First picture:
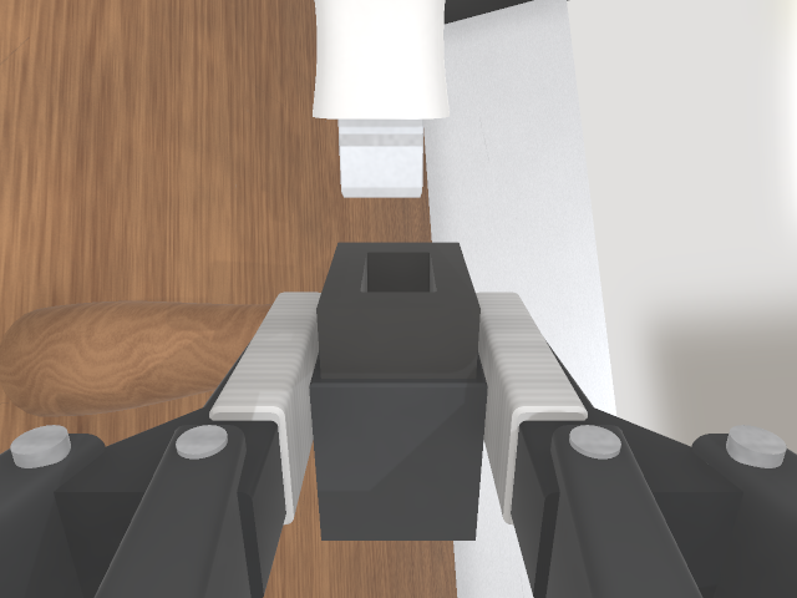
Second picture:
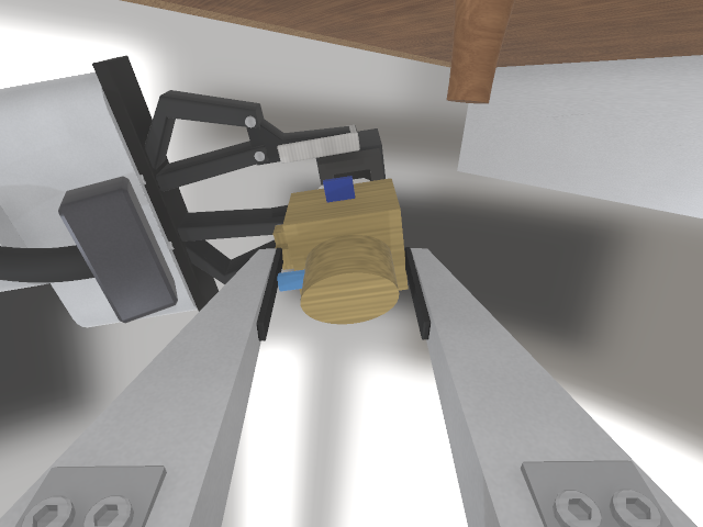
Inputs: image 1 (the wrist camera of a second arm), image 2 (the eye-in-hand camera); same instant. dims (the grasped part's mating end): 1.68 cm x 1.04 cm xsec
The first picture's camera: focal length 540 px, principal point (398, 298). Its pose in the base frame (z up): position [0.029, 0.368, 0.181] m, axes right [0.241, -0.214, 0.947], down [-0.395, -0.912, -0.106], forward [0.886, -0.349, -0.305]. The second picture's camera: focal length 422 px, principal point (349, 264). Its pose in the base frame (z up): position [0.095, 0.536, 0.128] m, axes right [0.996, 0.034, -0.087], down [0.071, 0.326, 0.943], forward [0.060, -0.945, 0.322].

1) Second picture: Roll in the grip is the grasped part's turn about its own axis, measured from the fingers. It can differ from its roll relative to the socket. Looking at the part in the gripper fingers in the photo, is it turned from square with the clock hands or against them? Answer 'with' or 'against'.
against
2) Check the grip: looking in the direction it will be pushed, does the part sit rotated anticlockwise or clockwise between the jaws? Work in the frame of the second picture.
It sits rotated anticlockwise between the jaws.
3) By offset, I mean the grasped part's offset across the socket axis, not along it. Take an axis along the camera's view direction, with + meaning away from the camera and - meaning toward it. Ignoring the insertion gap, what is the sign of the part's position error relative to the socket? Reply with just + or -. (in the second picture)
-
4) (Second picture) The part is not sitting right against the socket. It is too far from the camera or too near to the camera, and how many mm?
Too near to the camera, by 1.8 mm.
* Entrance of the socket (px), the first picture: (398, 270)
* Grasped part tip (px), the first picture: (383, 184)
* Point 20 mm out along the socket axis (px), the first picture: (398, 138)
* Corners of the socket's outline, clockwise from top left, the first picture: (366, 252), (430, 252), (436, 292), (360, 292)
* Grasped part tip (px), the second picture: (346, 191)
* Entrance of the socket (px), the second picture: (352, 183)
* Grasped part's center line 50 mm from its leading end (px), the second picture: (348, 249)
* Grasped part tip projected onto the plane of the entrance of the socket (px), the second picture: (346, 179)
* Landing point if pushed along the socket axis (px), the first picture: (384, 276)
